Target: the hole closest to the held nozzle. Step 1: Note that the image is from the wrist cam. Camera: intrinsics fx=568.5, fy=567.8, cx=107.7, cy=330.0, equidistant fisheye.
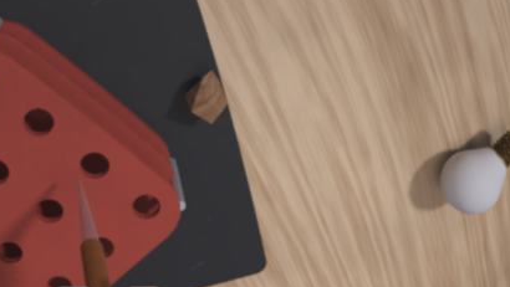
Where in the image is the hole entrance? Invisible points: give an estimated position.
(94, 165)

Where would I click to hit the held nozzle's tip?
(79, 181)

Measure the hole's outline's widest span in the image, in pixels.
30

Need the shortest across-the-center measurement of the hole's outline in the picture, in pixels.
26

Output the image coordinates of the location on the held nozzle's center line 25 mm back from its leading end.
(84, 210)

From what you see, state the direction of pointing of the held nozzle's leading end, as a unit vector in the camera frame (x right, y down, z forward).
[-0.11, -0.63, 0.77]

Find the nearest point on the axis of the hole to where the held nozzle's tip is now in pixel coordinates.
(93, 190)

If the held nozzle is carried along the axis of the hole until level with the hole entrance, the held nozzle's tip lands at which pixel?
(81, 157)

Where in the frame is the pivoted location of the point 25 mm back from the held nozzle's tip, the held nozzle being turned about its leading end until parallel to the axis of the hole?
(76, 215)

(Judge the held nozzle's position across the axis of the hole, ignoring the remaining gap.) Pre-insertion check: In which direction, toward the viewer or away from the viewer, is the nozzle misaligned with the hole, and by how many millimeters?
Toward the viewer, 4 mm

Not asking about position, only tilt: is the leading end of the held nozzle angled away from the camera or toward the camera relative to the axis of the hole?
Away

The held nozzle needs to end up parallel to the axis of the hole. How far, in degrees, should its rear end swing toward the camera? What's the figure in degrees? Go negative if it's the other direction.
-5

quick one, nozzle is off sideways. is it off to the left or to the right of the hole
to the left

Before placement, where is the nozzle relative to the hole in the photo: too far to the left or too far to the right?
It's too far to the left.

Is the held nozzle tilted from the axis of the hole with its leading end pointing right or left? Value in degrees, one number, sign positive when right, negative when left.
-6

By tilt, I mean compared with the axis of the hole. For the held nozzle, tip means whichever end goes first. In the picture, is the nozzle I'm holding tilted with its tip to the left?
Yes

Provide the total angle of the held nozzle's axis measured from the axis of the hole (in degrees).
8
